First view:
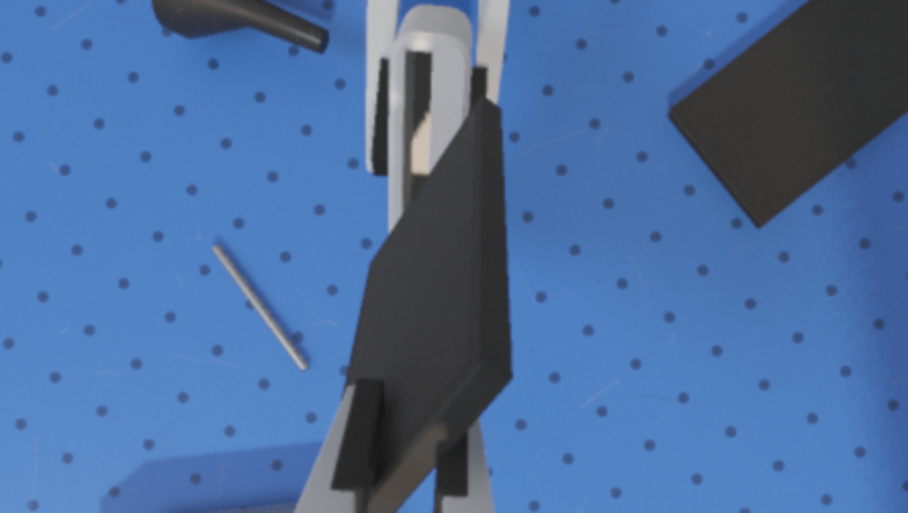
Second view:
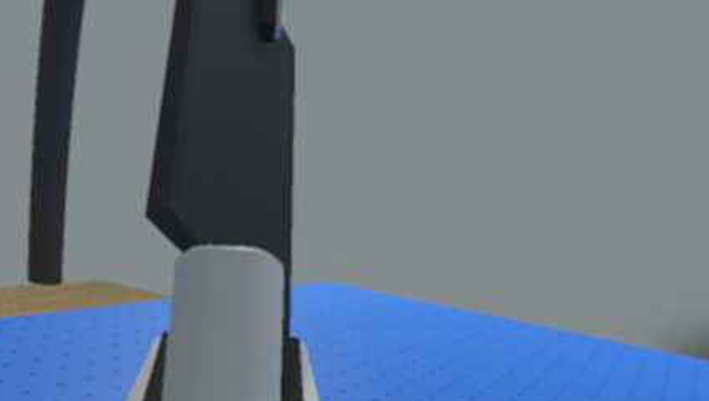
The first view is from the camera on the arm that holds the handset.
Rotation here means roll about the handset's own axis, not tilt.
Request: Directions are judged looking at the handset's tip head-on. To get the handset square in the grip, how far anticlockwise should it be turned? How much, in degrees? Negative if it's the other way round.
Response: -30
